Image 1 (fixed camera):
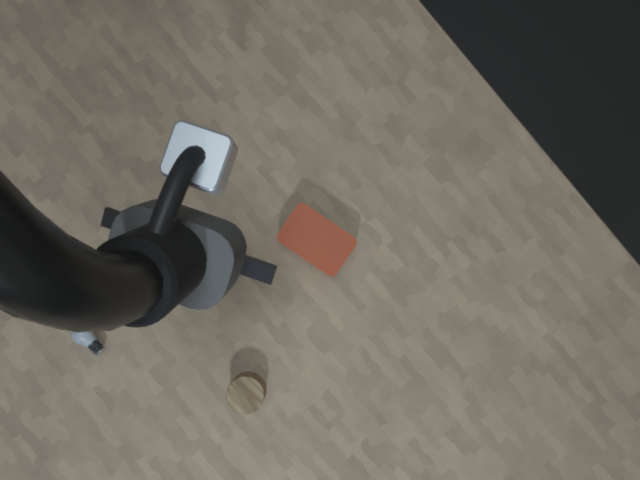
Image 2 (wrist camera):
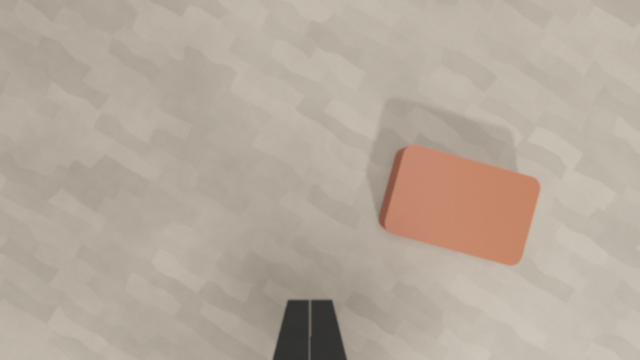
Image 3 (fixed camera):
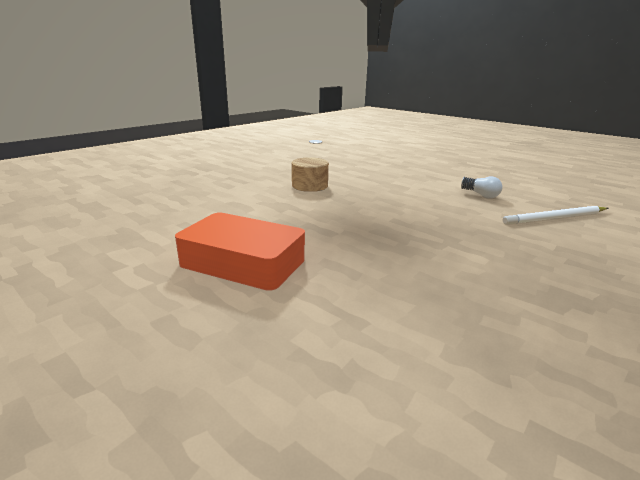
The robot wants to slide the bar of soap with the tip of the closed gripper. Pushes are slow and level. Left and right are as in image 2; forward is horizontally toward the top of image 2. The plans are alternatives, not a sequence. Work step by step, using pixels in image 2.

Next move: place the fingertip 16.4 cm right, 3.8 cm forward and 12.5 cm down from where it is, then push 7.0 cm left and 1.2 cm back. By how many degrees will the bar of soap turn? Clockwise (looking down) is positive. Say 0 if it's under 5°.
Center of mass: [455, 204]
Path: [596, 178] to [475, 200]
Looking along the push, its line passes 0.1 cm right of the center of mass.
That leaves almost no lever to turn it.
Answer: 0

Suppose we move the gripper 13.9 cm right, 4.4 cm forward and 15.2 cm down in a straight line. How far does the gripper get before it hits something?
Path of the gripper's tip: [309, 321] to [528, 169]
Height above the table: 14.1 cm to -1.1 cm
After 16.1 cm, a finger hits the bar of soap at [512, 198].
Answer: About 16.1 cm

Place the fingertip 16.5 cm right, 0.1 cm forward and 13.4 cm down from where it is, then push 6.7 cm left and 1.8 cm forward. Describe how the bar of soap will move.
Center of mass: [455, 204]
Path: [588, 240] to [476, 210]
The line of the push goes through the center of mass.
That leaves almost no lever to turn it.
Answer: It slides along with almost no turn.

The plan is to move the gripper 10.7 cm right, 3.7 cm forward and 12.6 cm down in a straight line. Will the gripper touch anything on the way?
Path of the gripper's tip: [309, 321] to [496, 180]
Height above the table: 14.1 cm to 1.4 cm
After 15.6 cm, a finger hits the bar of soap at [498, 197].
Answer: Yes
